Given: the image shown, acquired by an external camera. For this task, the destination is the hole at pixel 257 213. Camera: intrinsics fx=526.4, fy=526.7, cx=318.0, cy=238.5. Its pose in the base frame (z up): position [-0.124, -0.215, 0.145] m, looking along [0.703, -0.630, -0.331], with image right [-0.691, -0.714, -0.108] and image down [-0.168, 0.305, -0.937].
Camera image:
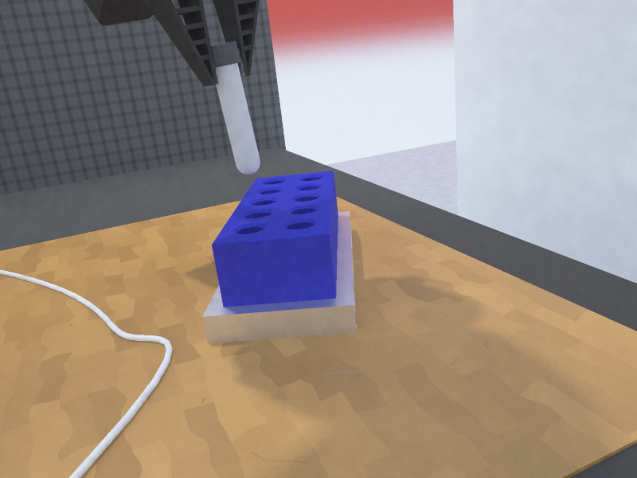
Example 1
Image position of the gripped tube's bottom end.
(250, 173)
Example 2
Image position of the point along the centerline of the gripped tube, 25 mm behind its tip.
(240, 129)
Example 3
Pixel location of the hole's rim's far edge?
(256, 210)
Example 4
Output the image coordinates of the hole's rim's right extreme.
(270, 211)
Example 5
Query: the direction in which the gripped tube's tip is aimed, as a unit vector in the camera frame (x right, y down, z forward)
[0.18, 0.90, 0.39]
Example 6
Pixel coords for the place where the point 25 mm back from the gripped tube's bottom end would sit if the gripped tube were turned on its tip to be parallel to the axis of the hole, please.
(243, 128)
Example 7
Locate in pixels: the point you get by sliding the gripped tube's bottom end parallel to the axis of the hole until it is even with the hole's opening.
(256, 209)
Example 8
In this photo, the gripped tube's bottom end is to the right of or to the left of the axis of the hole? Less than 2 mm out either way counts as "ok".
ok
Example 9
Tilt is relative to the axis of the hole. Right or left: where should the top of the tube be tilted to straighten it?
right
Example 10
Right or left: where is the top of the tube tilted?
left
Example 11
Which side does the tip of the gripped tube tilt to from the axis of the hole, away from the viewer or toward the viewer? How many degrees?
3° away
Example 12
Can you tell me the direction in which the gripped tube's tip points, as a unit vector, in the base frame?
[0.00, -0.10, -1.00]
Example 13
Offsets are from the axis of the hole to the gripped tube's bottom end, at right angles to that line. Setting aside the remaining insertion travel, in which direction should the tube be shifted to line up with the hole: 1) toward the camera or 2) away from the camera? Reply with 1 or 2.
1
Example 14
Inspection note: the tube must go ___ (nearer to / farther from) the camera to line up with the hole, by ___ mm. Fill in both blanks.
Nearer to, 9.4 mm
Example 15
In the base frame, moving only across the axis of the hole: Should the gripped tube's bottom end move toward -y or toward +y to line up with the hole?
+y
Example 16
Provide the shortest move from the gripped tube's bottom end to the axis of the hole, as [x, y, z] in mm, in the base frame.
[-7.9, 5.2, 0.0]
